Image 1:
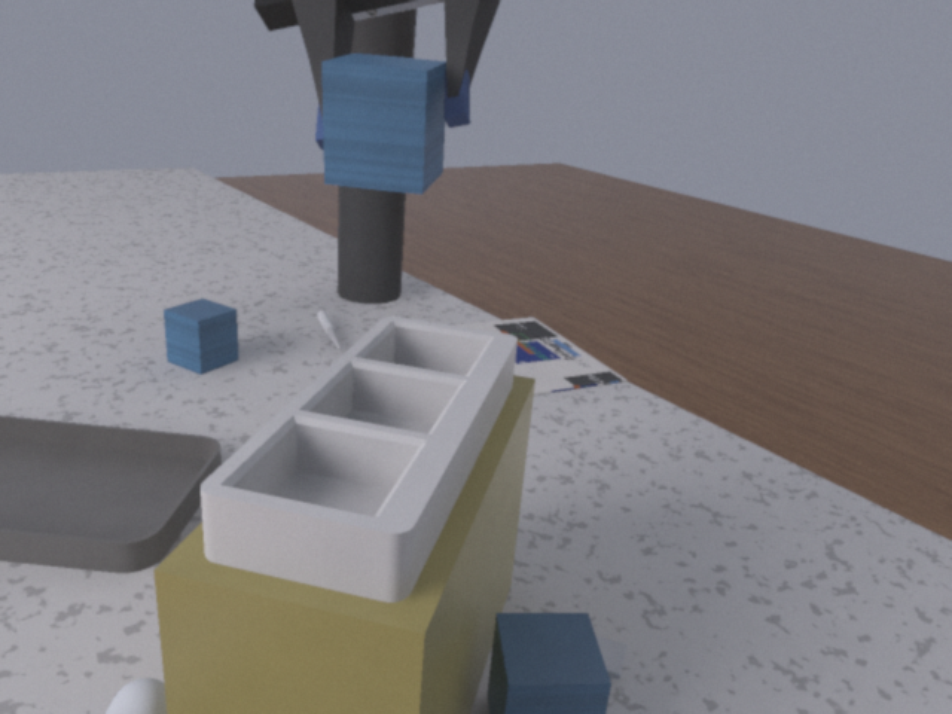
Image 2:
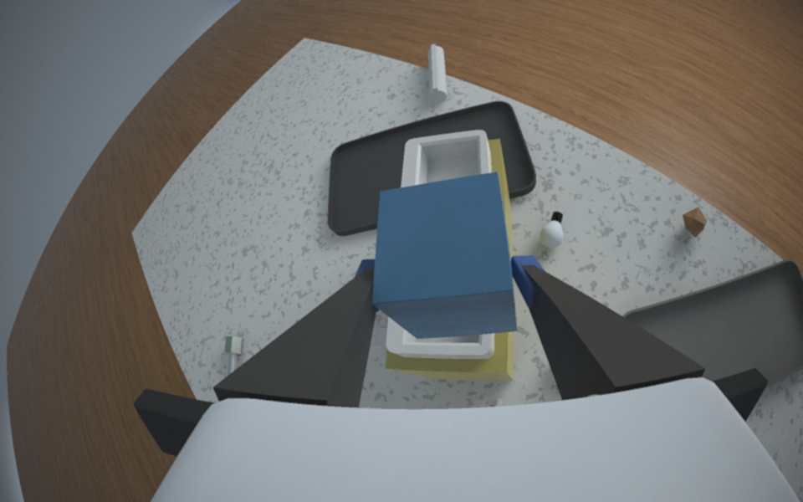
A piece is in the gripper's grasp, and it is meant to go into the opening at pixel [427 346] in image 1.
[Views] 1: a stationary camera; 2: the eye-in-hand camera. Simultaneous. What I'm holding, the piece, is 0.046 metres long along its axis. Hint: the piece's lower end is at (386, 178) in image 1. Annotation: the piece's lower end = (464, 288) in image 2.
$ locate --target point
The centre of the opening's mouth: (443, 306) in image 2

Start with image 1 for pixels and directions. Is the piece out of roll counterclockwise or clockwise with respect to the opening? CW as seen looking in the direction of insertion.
Counterclockwise
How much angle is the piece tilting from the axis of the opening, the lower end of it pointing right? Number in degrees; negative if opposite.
1.0
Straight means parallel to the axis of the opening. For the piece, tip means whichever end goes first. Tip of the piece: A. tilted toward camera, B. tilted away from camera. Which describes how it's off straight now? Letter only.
B
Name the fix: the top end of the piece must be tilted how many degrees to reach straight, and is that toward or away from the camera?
3.3 degrees away from the camera
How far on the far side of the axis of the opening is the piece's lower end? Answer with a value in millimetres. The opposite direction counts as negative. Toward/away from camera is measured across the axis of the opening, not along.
17
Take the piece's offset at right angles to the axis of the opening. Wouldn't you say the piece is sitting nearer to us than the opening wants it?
No
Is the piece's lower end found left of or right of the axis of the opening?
Left
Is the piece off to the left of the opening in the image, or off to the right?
It's off to the left.
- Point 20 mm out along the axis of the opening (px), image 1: (430, 302)
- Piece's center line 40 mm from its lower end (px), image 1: (387, 77)
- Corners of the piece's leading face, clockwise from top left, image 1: (324, 184), (354, 163), (443, 172), (422, 194)
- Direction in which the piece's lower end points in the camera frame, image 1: [-0.07, 0.90, 0.44]
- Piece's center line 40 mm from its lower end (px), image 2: (442, 243)
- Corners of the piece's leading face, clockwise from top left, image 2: (418, 250), (508, 239), (517, 331), (417, 339)
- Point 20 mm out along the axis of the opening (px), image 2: (435, 297)
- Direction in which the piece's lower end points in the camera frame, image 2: [0.32, 0.44, 0.84]
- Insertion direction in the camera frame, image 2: [0.33, 0.39, 0.86]
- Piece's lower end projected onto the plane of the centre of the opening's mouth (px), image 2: (483, 321)
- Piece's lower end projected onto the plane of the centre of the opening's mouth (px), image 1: (381, 329)
